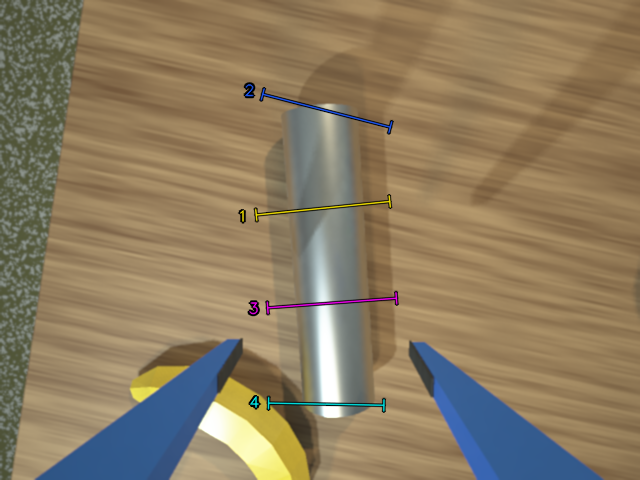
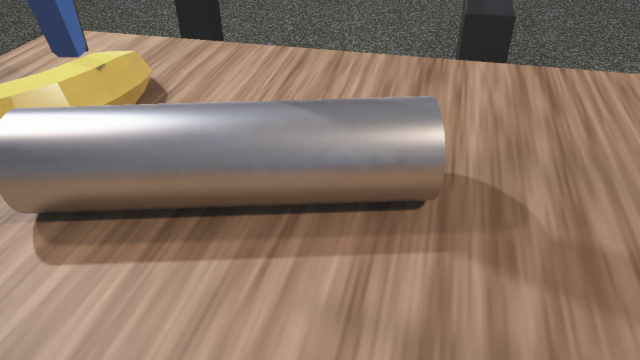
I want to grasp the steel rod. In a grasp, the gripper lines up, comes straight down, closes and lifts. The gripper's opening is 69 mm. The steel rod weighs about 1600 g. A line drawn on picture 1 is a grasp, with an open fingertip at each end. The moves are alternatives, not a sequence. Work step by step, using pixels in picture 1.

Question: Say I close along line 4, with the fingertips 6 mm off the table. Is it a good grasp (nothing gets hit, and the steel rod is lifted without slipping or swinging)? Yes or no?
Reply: Open fingertips: (268, 403) and (383, 405)
Way in: a finger hits the banana at (255, 428).
Answer: No

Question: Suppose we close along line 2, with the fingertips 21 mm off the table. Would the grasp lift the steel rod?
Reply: Open fingertips: (262, 94) and (390, 127)
Way in: clear.
The fingers overlap it by 19 mm from their tips.
They meet a corner or a slope.
That's too steep for friction to hold.
Answer: No.
